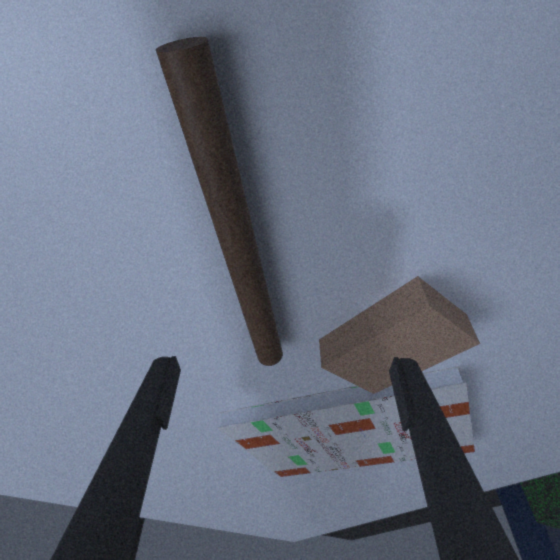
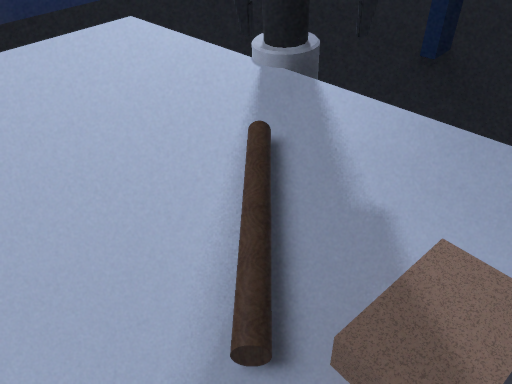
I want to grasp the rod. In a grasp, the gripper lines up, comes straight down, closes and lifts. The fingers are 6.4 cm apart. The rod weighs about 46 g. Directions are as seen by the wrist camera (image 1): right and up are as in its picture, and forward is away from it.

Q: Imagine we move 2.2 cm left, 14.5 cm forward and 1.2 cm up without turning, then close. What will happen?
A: It's held firmly, and lifts cleanly.

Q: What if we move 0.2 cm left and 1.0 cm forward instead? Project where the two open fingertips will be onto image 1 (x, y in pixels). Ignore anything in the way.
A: [182, 355] and [376, 356]
